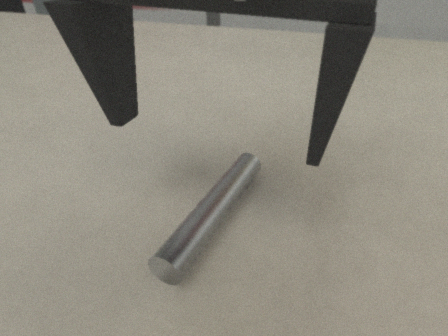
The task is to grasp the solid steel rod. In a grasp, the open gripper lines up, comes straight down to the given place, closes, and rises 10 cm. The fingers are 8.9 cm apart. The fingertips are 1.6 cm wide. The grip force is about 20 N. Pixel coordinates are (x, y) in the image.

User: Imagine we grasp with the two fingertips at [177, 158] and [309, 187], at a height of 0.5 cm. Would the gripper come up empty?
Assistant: No.
